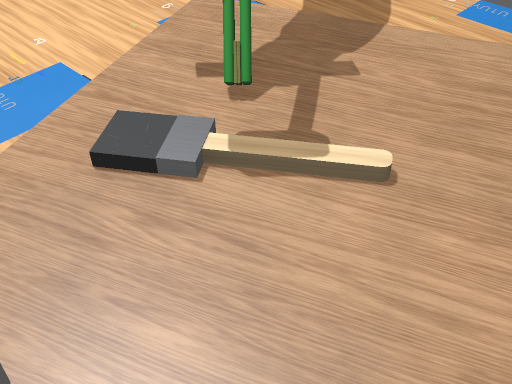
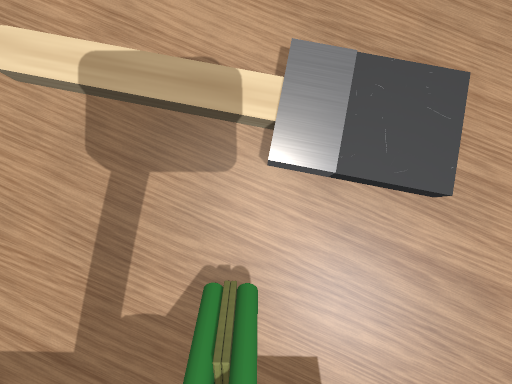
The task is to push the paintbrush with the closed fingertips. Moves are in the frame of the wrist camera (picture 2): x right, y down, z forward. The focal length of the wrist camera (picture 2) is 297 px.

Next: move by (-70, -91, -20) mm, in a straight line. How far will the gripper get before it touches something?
All the way

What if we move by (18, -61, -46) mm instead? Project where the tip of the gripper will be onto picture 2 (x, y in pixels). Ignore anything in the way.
(295, 109)

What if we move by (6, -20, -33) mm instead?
(243, 271)
